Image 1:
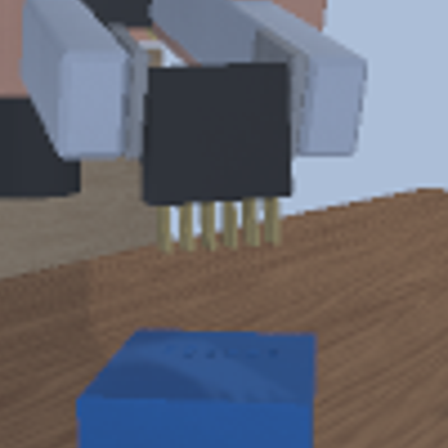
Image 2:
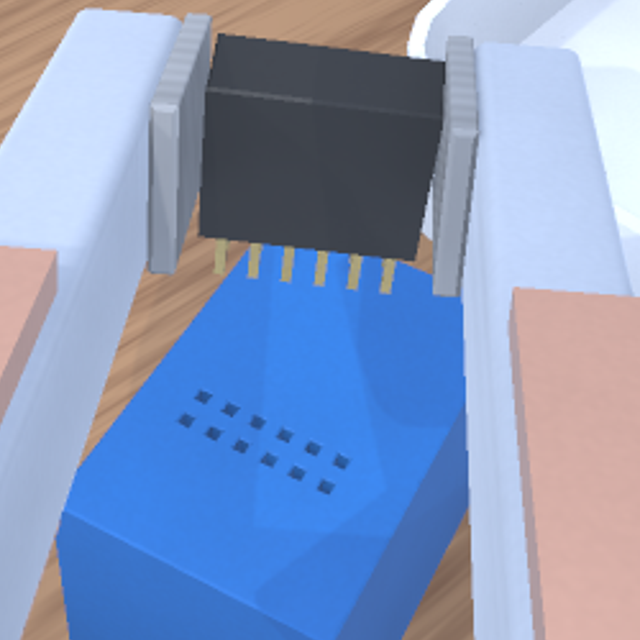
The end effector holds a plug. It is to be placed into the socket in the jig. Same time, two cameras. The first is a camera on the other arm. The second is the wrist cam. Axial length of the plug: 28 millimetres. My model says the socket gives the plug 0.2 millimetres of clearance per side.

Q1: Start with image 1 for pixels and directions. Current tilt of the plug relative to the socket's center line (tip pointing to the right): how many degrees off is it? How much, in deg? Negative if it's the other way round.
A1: 3

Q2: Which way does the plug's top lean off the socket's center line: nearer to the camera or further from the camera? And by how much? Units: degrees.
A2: 0°

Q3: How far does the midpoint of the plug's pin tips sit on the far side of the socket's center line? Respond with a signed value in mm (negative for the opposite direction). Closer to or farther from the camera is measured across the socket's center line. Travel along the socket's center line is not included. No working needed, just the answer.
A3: -9

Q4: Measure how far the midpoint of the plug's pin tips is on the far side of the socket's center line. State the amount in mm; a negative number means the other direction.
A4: -9

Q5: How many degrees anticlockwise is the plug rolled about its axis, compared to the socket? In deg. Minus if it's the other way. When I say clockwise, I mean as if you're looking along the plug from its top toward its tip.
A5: 23

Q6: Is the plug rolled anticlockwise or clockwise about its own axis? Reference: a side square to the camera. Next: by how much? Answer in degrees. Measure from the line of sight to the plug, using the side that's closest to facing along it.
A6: anticlockwise, 17°
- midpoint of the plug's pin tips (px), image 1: (219, 247)
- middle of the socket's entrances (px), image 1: (220, 352)
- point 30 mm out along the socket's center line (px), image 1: (222, 172)
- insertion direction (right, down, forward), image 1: [-0.02, 0.97, 0.24]
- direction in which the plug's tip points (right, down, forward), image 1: [0.04, 0.97, 0.24]
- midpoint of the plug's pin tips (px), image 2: (304, 267)
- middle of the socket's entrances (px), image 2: (263, 439)
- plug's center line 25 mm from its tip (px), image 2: (326, 98)
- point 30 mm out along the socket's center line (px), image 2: (267, 256)
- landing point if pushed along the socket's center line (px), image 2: (299, 376)
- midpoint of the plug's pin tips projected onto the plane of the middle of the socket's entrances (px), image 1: (218, 365)

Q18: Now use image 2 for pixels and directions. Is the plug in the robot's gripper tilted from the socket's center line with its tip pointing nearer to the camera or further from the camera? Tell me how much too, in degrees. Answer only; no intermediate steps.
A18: further, 2°
